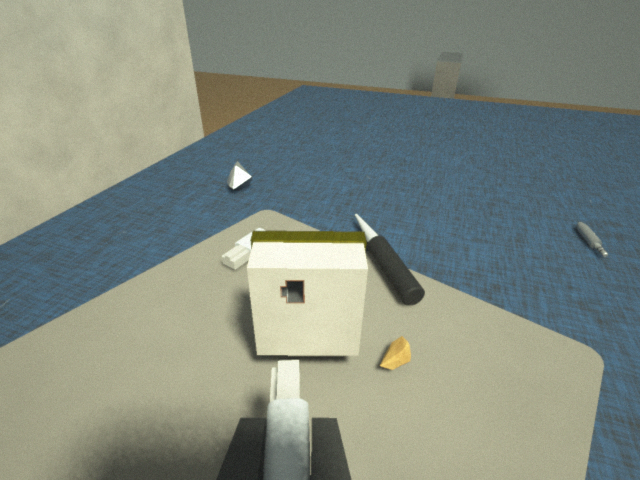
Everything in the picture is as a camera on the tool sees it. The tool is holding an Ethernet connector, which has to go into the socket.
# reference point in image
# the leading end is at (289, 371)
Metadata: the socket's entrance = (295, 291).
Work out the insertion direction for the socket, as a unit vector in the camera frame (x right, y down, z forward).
[0.00, -0.56, 0.83]
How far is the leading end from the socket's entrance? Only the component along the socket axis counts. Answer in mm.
39 mm
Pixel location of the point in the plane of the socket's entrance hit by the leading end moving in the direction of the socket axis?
(295, 291)
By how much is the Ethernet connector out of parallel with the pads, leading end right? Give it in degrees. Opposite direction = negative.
-3.0
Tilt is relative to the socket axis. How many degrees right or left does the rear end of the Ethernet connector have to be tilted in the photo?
3.0° left.
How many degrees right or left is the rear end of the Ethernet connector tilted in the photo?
3.0° right.
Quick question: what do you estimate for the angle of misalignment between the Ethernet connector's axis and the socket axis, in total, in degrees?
3.0°
